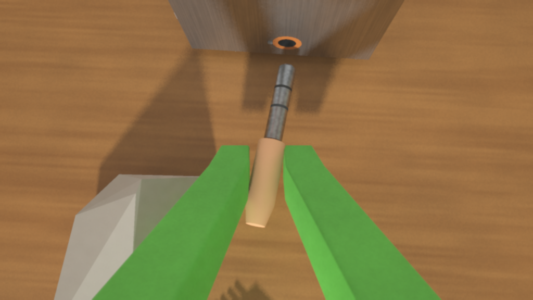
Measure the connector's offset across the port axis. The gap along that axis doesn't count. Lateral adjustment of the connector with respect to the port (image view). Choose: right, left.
Left

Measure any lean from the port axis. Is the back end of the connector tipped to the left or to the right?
left

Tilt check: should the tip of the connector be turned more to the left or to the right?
left

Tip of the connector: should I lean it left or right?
Left.

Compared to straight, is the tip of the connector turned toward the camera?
No

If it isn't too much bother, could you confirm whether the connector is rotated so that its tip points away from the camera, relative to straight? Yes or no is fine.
Yes

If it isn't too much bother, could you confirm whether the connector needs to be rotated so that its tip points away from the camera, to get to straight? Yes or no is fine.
No
